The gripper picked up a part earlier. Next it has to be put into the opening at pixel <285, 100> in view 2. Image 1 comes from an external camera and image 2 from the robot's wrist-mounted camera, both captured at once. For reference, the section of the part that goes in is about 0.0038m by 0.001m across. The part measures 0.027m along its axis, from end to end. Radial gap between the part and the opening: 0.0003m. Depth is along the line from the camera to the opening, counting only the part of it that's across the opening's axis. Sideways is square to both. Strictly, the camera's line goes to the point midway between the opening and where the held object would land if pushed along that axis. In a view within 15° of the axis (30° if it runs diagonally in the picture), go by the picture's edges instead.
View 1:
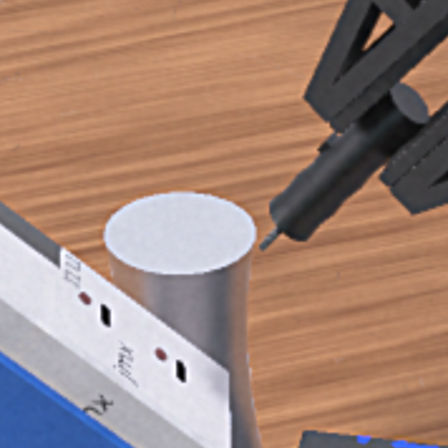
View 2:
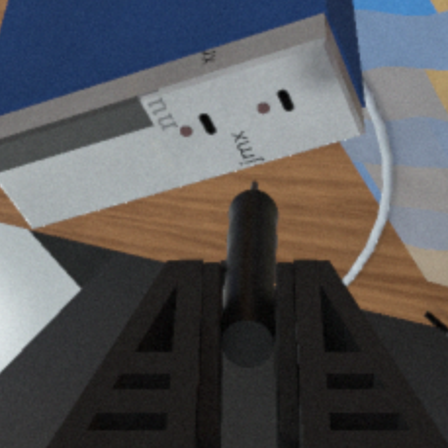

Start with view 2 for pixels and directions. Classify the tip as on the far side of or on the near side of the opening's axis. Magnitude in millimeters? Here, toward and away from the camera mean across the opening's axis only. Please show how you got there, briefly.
View 2: tip at [254, 190], opening at [285, 100]
View 1: tip at [264, 245], opening at [180, 371]
Let g be the gap along the axis, d the offset away from view 2's camera, and s the offset to the right in view 2
s ≈ -4.9 mm
In view 2 it looks 12.3 mm out along the axis: 0.63 g + 0.78 d + 0.02 s = 12.3
In view 1 it looks 18.7 mm out along the axis: 0.9 g - 0.43 d + 0.05 s = 18.7
Solving: g = 20.7 mm, d = -0.8 mm
Answer: near side, 0.8 mm

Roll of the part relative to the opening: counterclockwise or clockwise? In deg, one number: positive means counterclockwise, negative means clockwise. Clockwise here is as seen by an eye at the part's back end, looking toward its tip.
-21

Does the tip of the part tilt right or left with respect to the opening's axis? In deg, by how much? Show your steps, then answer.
Tip at [254, 190]
20 mm back along its center line: [249, 298]
If it were straight, that would be at [255, 298]
The difference has a component of 5.5 px left
At about 7.85 px/mm, that's 5.5 / 7.85 = 0.7 mm
Its back end leans asin(0.7 / 20) = 2° that way, so its tip points right
Answer: right, 2 deg

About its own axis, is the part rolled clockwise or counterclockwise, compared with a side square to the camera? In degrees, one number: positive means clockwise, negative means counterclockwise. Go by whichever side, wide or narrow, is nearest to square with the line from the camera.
-2

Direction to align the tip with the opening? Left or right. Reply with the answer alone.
right
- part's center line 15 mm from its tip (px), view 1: [342, 168]
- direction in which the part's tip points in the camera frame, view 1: [-0.67, 0.60, 0.44]
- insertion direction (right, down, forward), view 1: [-0.69, 0.58, 0.43]
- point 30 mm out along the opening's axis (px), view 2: [291, 241]
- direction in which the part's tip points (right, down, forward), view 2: [0.04, -0.71, 0.71]
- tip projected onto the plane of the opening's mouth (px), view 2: [253, 97]
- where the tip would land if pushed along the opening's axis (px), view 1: [156, 342]

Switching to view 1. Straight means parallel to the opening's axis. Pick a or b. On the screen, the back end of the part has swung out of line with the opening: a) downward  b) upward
b

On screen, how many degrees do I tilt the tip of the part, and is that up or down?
2°, up
